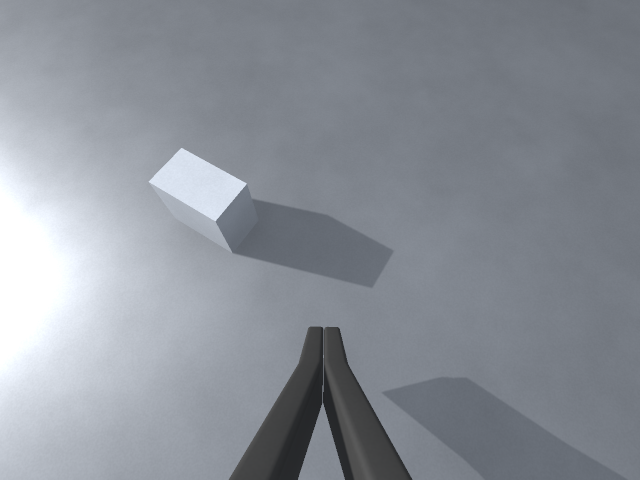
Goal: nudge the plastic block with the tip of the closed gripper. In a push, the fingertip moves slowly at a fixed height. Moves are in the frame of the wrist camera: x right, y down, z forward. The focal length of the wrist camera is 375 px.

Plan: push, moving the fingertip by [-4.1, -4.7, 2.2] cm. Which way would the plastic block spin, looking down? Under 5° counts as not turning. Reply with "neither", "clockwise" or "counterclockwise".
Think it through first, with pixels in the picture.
The push goes from [323, 347] to [225, 221].
In the picture, it goes mostly up.
The center of mass is at [208, 202]. Projected to the push's height, it's at [205, 197].
The push's line passes through the center of mass.
Pushing up, through the center of mass, slides it with almost no turn.
Answer: neither

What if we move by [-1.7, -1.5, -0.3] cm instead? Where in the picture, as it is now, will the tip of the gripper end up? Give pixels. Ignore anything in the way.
[274, 308]
